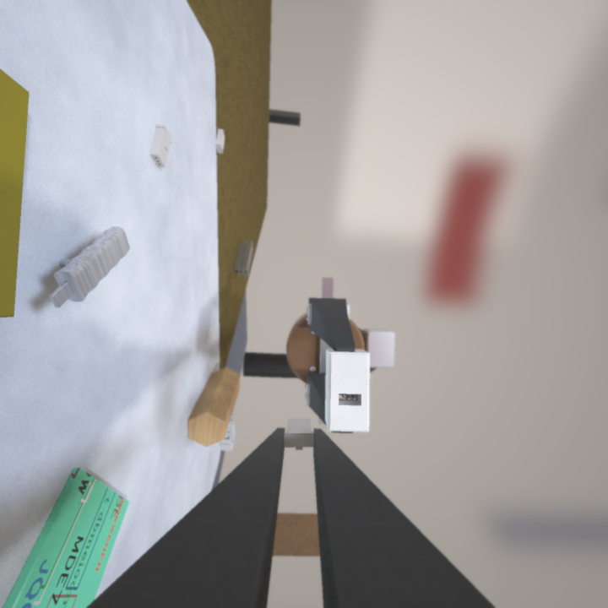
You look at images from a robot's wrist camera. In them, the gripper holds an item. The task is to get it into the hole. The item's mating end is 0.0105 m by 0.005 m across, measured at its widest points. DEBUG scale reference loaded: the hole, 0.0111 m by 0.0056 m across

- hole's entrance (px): (349, 399)
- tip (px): (298, 423)
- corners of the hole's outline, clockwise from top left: (338, 393), (361, 394), (361, 405), (338, 405)
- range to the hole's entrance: 15.0 cm
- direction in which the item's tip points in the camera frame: [-0.02, 0.09, 1.00]
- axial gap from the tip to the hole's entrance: 0.3 mm
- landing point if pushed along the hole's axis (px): (298, 423)
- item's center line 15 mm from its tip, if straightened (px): (298, 435)

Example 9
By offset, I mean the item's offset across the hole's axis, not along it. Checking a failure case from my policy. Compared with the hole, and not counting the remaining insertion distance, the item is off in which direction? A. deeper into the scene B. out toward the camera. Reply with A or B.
A

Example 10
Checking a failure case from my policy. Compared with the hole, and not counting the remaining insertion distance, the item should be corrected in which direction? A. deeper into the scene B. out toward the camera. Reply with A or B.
B

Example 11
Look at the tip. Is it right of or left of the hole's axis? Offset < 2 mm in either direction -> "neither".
left

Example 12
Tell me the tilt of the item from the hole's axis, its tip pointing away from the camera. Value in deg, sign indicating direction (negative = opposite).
2
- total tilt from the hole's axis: 2 degrees
